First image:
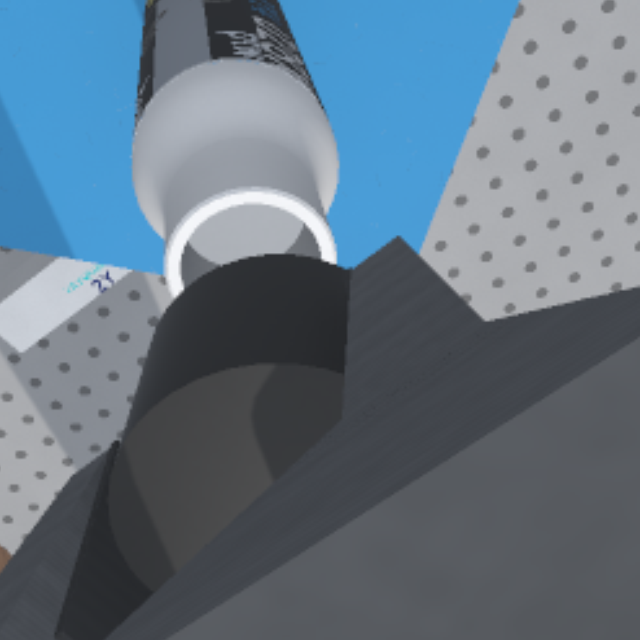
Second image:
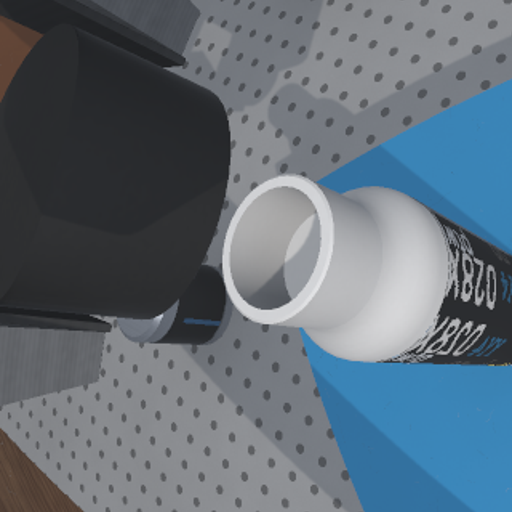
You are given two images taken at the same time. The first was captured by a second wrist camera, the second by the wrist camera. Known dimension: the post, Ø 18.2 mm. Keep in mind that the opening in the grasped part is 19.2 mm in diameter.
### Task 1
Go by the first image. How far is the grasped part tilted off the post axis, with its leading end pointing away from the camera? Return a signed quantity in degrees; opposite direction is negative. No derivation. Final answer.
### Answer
8
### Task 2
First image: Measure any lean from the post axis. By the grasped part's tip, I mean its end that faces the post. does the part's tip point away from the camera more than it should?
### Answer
yes
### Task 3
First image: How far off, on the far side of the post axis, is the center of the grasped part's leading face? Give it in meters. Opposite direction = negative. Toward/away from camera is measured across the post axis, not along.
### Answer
-0.0011
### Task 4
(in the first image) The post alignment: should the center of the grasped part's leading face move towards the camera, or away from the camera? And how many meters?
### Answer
0.0011 m away
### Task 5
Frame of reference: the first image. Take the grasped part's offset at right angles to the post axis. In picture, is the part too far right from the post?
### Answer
Yes
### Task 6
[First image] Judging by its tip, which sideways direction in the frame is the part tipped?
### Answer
Right
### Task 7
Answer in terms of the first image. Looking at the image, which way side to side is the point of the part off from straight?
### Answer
Right
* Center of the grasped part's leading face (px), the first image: x=280, y=376
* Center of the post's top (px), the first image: x=251, y=268
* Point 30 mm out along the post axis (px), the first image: x=282, y=463
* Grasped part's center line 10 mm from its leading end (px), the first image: x=279, y=442
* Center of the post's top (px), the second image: x=273, y=247
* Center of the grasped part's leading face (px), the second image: x=163, y=201
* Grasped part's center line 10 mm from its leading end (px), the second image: x=84, y=179
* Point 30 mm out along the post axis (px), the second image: x=96, y=198
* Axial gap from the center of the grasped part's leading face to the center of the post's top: 0.0206 m
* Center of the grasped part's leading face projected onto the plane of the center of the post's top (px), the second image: x=273, y=235
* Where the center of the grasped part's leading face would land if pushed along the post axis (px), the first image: x=259, y=257
